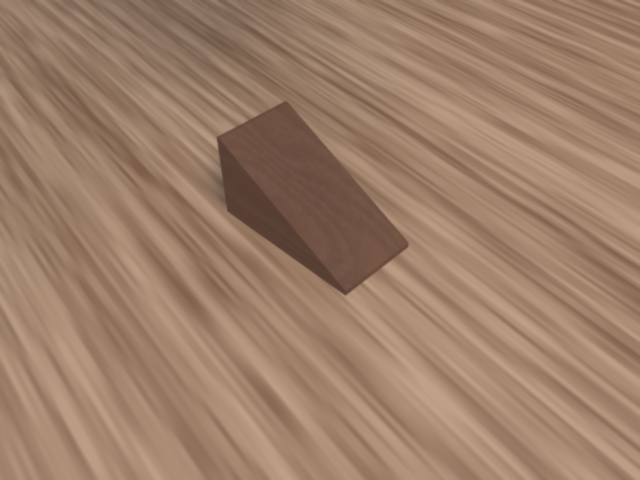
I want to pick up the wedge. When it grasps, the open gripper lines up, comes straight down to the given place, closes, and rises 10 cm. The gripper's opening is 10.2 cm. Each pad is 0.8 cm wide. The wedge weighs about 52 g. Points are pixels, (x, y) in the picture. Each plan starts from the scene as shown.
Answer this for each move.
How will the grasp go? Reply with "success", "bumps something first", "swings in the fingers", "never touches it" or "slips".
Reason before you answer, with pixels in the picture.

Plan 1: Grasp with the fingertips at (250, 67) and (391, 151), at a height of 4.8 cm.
Way in: clear.
Between the pads: nothing. They close 0.7 cm short of it.
Answer: never touches it

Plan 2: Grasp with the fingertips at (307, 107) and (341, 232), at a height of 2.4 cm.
Way in: clear.
The fingers overlap it by 1.2 cm from their tips.
They meet a corner or a slope.
That's too steep for friction to hold.
Answer: slips
